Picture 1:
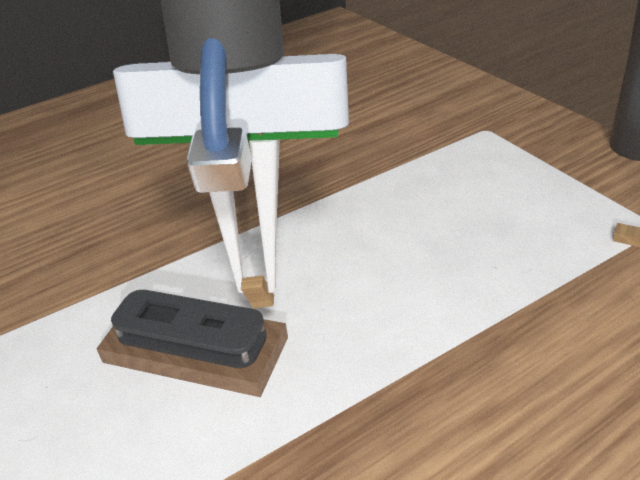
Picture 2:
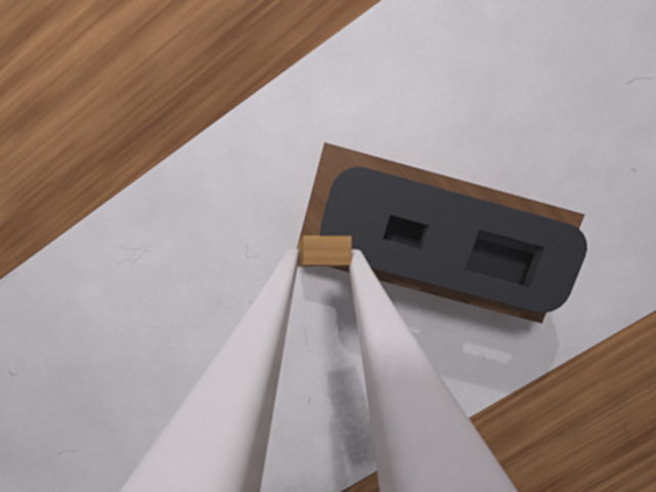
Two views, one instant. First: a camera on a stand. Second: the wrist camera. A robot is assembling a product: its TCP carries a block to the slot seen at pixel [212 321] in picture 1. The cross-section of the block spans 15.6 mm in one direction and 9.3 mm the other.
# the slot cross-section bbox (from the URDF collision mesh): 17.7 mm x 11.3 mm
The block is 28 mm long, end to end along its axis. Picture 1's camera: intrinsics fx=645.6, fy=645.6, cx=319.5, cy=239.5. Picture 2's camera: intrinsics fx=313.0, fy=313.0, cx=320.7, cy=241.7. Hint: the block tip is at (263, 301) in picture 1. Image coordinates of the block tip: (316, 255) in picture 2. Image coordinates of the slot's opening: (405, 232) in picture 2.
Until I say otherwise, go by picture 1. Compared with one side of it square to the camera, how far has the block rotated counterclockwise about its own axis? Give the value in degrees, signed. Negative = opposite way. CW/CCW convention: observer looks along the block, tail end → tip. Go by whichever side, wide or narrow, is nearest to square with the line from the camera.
-30
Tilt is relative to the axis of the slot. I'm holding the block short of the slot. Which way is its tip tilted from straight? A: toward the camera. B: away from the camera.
B
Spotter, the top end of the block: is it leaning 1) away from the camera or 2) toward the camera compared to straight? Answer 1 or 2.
2
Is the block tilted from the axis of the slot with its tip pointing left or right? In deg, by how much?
13° right
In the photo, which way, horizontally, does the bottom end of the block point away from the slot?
Right
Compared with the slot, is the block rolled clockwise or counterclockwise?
Counterclockwise
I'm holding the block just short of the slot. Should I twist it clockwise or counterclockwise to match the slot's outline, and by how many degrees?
Clockwise, 14 degrees.
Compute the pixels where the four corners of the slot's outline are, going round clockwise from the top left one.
(205, 313), (226, 317), (220, 329), (198, 324)
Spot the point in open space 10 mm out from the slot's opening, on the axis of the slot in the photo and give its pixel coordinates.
(210, 311)
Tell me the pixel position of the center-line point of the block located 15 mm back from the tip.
(257, 291)
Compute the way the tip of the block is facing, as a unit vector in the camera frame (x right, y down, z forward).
[0.24, 0.58, 0.78]
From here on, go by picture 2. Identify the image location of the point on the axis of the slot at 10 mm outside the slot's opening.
(412, 235)
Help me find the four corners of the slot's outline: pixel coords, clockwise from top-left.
(389, 214), (429, 225), (421, 250), (382, 239)
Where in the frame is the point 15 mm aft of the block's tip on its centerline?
(322, 252)
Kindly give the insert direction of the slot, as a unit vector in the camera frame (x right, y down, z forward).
[0.01, -0.14, 0.99]
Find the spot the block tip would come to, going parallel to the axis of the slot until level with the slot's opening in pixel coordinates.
(317, 250)
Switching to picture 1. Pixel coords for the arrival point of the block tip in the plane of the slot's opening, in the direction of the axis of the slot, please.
(265, 312)
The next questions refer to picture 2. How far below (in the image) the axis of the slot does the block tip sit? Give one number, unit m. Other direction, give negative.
0.008
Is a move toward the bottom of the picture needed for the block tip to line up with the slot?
No
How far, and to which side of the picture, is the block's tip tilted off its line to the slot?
9° to the left
